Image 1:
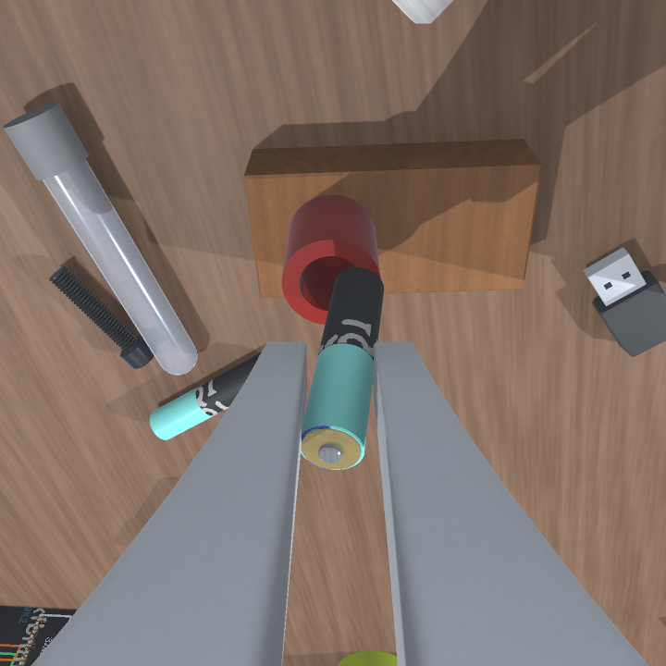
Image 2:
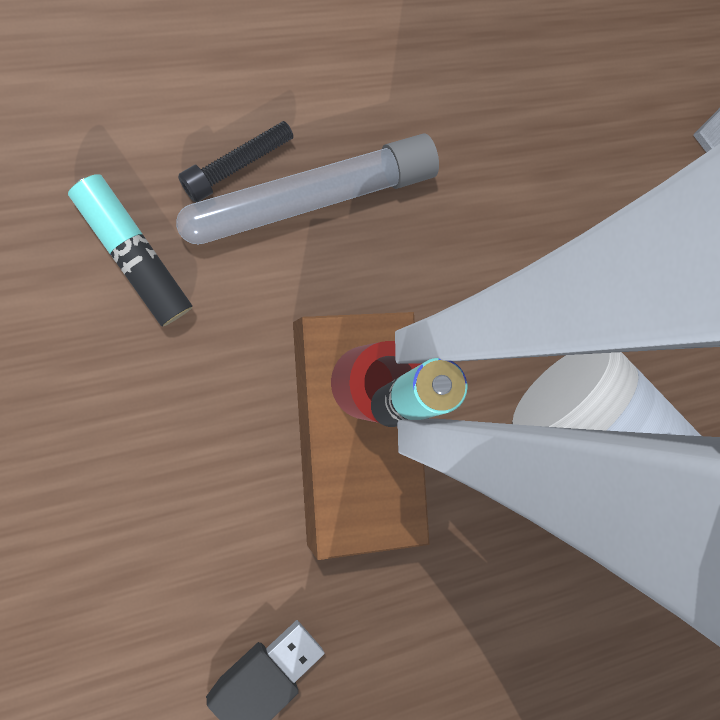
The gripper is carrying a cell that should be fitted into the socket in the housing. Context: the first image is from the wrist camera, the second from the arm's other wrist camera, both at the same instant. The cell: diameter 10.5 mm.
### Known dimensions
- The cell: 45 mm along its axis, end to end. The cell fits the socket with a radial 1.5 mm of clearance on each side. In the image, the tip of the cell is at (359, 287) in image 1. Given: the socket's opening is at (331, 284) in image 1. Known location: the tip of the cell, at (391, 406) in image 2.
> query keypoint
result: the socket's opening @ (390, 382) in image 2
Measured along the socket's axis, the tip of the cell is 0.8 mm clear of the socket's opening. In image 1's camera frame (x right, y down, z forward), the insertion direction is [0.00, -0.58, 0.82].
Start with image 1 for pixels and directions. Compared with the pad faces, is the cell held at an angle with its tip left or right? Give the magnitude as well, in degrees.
Right, 7°

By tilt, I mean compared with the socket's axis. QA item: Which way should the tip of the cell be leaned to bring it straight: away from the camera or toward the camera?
The tip should be leaned 4° away from the camera.

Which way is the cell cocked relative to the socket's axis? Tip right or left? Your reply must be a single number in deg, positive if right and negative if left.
7

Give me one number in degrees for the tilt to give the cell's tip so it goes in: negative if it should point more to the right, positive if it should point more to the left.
+7°

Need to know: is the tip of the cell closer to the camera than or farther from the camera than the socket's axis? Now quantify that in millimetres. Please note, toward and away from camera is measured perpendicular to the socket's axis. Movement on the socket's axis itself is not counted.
Farther, 0.3 mm

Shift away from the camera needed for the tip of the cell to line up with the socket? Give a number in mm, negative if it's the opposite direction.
-0.3
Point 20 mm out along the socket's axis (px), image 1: (330, 340)
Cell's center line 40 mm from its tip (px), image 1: (334, 430)
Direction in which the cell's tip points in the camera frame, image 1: [0.12, -0.63, 0.76]
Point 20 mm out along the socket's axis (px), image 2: (416, 382)
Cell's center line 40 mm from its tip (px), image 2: (435, 387)
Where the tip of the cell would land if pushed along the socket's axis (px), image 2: (390, 405)
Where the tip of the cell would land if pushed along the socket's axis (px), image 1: (359, 285)

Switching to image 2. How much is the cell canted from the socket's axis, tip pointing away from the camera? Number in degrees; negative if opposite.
5

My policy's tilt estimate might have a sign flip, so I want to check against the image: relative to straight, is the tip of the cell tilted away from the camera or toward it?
The tip is tilted away from the camera.
